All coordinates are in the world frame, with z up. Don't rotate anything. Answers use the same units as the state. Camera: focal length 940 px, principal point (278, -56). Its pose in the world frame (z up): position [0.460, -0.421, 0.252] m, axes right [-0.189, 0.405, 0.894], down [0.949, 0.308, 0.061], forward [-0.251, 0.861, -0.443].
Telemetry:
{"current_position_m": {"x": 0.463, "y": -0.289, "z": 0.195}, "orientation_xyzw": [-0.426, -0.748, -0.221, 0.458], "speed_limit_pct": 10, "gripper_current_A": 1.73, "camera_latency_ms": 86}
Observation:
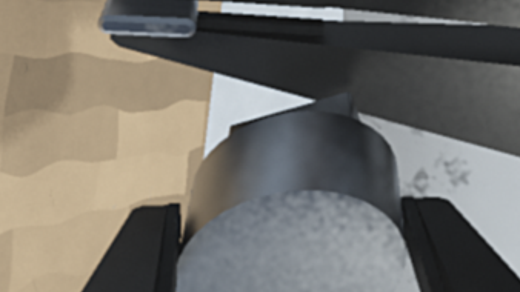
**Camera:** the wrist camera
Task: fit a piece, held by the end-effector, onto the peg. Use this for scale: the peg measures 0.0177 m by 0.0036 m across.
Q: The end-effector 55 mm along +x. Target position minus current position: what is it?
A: {"x": 0.055, "y": 0.000, "z": 0.000}
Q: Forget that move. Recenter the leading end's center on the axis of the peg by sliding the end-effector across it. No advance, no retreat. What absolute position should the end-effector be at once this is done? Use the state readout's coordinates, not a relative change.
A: {"x": 0.455, "y": -0.309, "z": 0.173}
